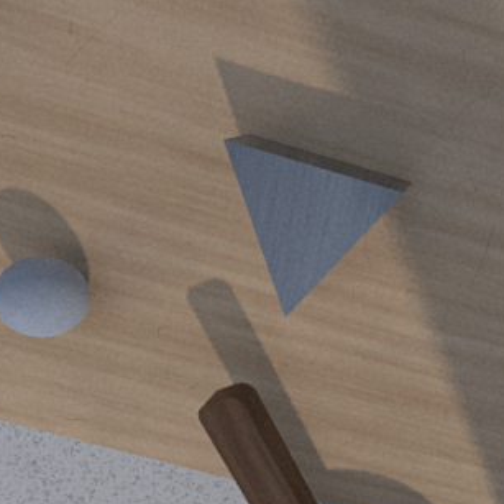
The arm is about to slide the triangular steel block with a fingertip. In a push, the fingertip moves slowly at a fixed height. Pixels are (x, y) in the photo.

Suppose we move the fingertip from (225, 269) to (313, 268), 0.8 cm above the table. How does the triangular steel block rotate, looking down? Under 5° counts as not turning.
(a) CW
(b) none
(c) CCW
c
